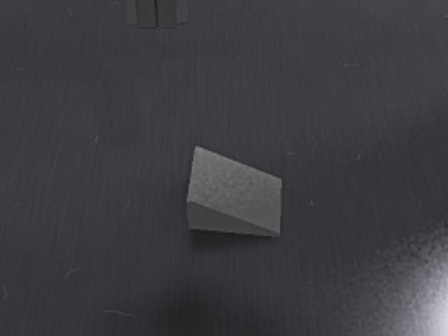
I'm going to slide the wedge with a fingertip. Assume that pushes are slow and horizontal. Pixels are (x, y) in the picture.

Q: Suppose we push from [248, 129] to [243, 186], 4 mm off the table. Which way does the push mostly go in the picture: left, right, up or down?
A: down

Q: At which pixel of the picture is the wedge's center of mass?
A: [224, 194]

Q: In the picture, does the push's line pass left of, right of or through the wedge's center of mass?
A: Right of it

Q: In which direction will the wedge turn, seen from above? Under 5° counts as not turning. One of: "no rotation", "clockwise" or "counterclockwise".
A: clockwise
